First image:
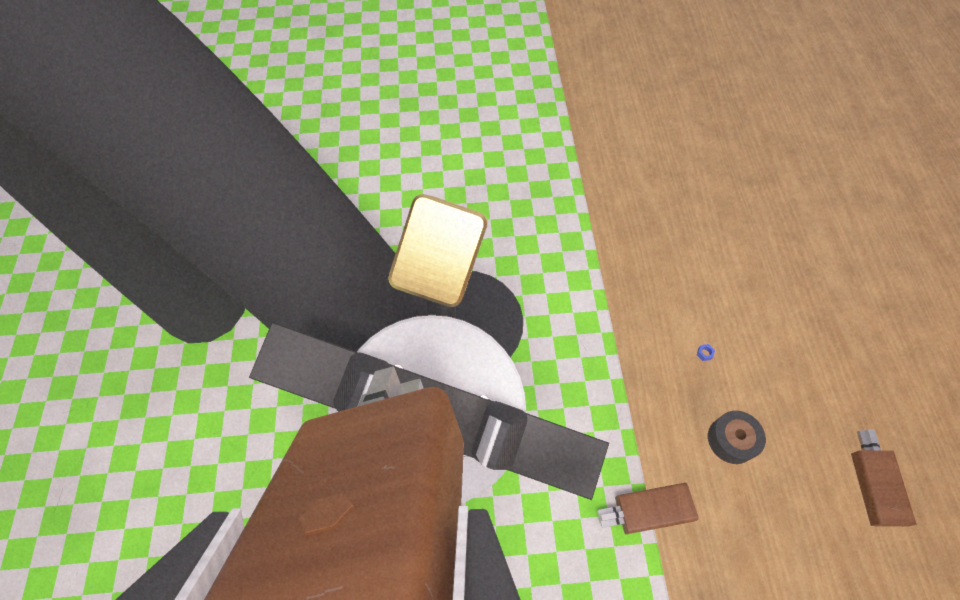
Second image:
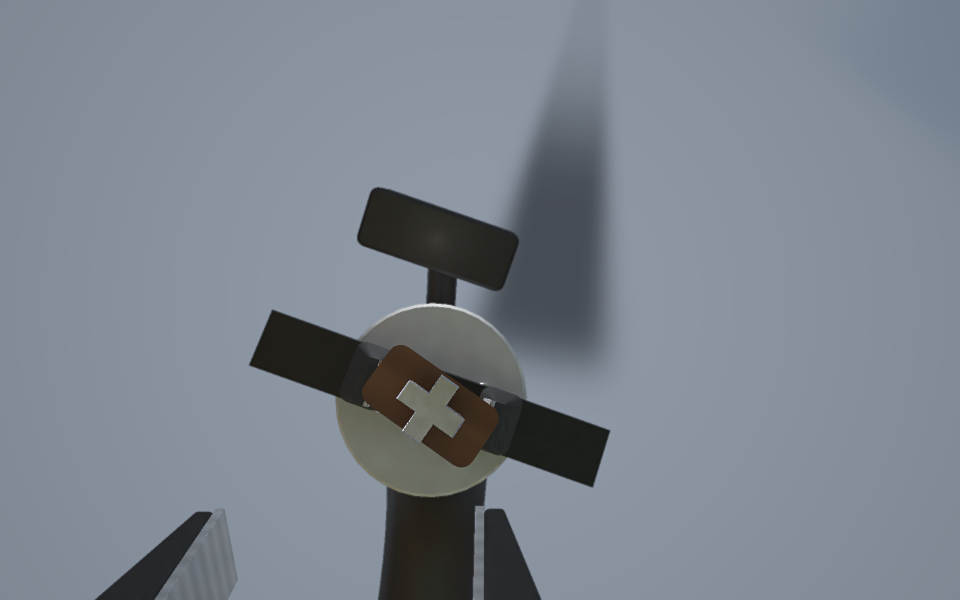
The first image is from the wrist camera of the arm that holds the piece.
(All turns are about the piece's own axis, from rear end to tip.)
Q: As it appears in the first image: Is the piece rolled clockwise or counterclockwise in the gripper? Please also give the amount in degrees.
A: Counterclockwise, 15 degrees
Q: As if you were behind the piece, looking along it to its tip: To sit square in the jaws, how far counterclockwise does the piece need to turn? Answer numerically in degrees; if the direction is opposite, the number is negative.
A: -15
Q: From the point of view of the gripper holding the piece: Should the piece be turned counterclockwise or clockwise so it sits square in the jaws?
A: Clockwise
